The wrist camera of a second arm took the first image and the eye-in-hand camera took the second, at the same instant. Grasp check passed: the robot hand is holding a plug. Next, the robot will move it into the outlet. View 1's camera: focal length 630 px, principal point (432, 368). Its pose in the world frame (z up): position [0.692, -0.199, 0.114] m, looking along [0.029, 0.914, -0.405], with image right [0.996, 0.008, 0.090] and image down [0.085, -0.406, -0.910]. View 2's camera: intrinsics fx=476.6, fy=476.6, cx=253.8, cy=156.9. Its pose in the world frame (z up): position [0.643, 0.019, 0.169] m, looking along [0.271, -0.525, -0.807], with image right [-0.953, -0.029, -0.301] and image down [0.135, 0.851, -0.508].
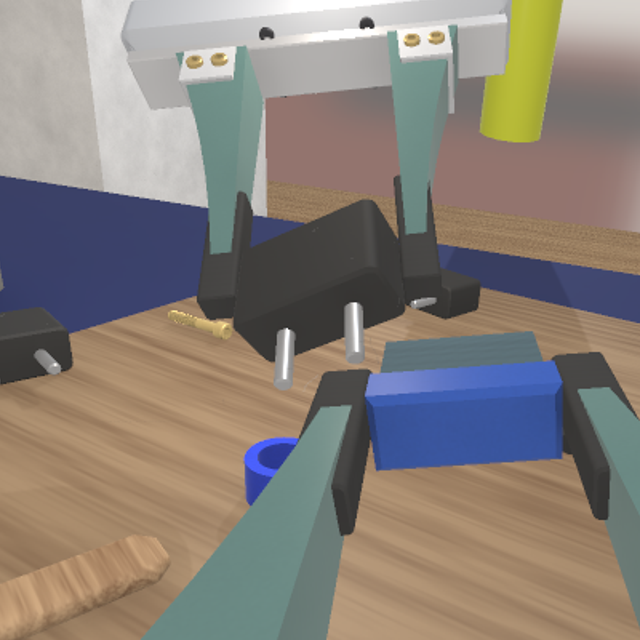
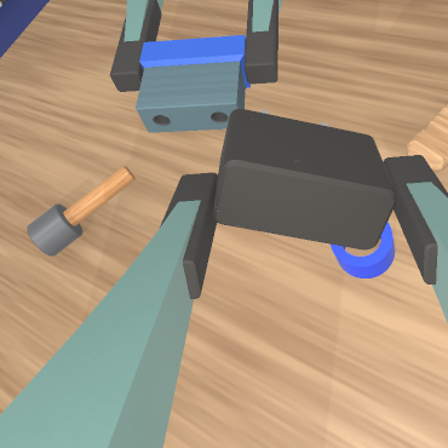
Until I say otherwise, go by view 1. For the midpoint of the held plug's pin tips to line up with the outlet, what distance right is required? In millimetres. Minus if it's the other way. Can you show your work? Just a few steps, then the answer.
Tip at (318, 372), outlet at (460, 362)
Gap along the axis ≈ 2.4 mm
Pushed straight in, it lands at (316, 377)
Its miss has a component of 139.8 px left
Scale that way ≈ 4.46 px/mm
Offset = 139.8 / 4.46 = 31.3 mm
Answer: 31.3
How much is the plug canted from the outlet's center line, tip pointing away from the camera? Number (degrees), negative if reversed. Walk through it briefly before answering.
Tip at (318, 372)
30 mm back along its center line: (319, 283)
If it were straight, that would be at (337, 324)
The difference has a component of 41.4 px closer to the camera
At about 3.51 px/mm, that's 41.4 / 3.51 = 11.8 mm
Its rear end leans asin(11.8 / 30) = 23° that way, so its tip points farther from the camera
Answer: 23
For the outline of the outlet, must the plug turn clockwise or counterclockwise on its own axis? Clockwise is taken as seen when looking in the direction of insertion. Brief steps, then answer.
Across its tip, its midline runs from (275, 388) to (363, 356)
Matched to the outlet, that would run from (268, 378) to (368, 366)
So it's rolled about 19° clockwise
Answer: counterclockwise
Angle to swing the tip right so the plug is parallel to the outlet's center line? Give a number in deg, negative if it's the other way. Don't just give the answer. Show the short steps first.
Tip at (318, 372)
30 mm back along its center line: (319, 283)
If it were straight, that would be at (337, 324)
The difference has a component of 20.9 px left
At about 3.79 px/mm, that's 20.9 / 3.79 = 5.5 mm
Its rear end leans asin(5.5 / 30) = 11° that way, so its tip points right
Answer: -11
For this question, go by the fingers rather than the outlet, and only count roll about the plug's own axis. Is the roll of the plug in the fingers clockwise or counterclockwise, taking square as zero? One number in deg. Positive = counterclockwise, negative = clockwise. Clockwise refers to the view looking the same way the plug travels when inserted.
-19
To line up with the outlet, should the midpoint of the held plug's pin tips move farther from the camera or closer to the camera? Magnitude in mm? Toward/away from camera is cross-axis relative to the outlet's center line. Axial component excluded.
closer, 9.6 mm
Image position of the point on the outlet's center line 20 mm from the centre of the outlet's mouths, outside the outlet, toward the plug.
(458, 329)
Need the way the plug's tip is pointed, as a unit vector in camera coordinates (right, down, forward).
[0.10, 0.77, -0.63]
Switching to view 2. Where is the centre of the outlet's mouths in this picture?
(190, 119)
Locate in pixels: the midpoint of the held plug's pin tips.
(293, 122)
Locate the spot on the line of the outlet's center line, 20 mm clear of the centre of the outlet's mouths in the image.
(182, 172)
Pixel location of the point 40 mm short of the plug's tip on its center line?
(302, 198)
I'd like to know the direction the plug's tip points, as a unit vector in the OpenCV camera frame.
[0.01, -0.52, 0.86]
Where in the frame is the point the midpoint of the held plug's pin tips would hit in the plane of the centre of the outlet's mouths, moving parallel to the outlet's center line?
(293, 115)
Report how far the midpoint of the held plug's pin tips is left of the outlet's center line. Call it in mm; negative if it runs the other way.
-32.3
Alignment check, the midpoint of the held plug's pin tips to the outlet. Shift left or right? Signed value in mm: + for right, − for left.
-32.3
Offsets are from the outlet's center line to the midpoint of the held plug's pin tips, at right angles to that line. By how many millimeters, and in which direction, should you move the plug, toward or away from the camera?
5.3 mm away from the camera
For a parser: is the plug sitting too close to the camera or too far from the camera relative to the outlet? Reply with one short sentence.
It is too close to the camera.
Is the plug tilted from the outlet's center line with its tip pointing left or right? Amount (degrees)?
right, 1°
